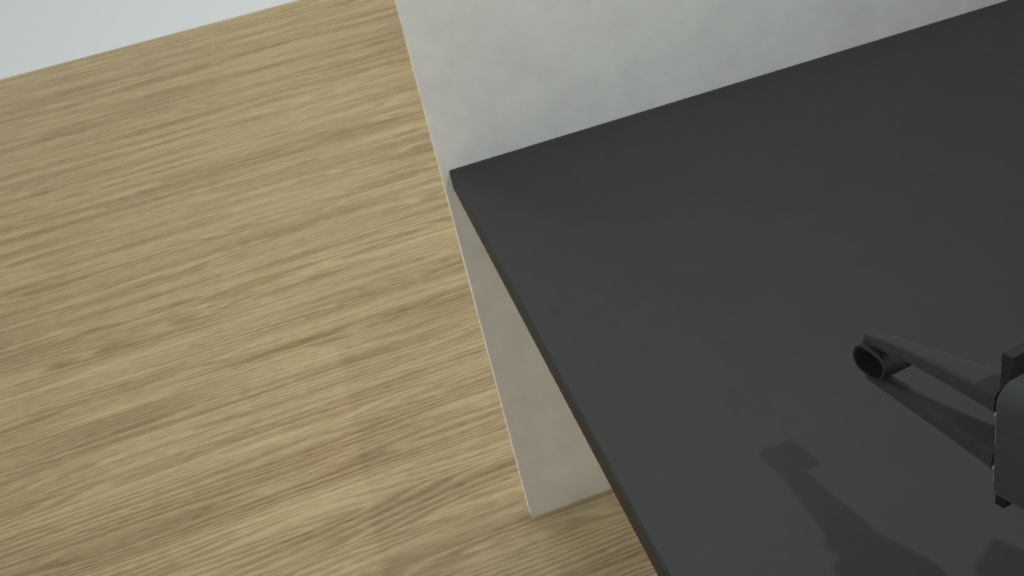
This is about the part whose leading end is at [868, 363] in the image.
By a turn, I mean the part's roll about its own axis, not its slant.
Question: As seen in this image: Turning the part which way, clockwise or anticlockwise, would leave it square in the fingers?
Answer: Anticlockwise

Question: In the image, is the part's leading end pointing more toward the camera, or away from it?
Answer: Toward
